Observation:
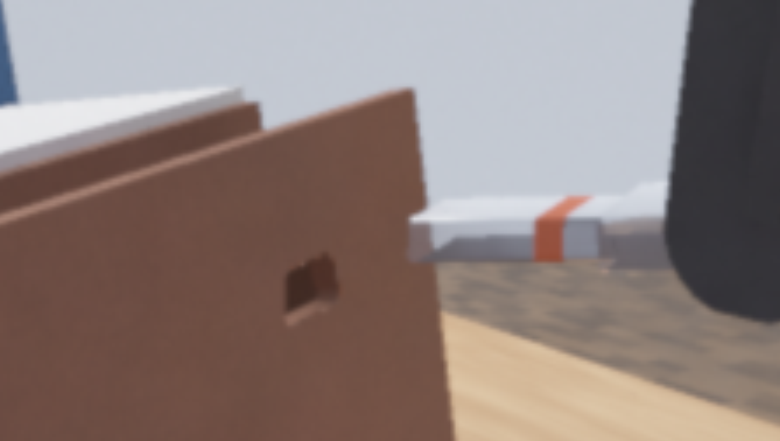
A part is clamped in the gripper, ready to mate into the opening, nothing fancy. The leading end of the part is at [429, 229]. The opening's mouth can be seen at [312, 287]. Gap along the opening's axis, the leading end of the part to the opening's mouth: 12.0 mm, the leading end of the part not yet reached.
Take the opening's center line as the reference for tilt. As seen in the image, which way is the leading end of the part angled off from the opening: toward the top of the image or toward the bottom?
top
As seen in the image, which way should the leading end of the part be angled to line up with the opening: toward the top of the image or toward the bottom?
bottom
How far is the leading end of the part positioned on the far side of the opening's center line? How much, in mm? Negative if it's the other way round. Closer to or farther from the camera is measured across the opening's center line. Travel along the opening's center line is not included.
-0.4
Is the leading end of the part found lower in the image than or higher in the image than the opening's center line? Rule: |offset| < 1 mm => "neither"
Higher
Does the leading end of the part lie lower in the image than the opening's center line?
No
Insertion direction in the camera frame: [-0.92, 0.01, 0.40]
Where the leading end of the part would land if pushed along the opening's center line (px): [307, 235]
